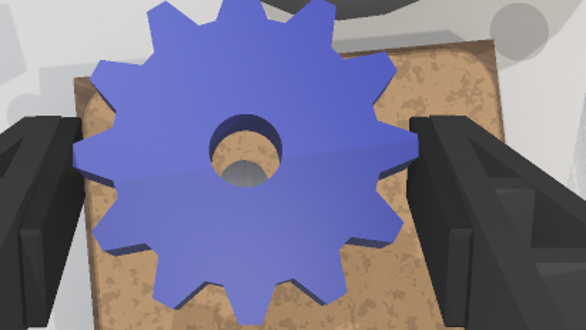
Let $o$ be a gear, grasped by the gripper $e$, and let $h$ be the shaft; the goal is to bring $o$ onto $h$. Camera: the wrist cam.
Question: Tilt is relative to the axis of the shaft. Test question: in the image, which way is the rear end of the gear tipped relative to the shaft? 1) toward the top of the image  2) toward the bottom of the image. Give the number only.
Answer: 1
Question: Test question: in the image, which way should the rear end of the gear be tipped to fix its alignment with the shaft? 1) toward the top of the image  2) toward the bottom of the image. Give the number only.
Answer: 2
